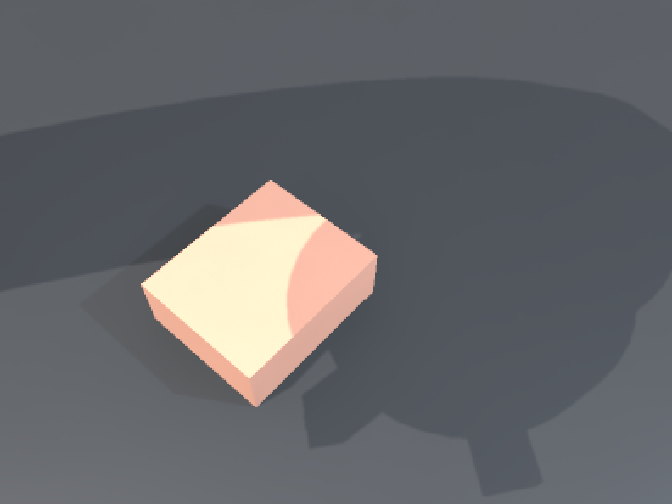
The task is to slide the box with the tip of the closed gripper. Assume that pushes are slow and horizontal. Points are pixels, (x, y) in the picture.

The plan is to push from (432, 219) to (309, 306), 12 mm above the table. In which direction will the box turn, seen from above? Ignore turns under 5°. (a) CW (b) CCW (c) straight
a
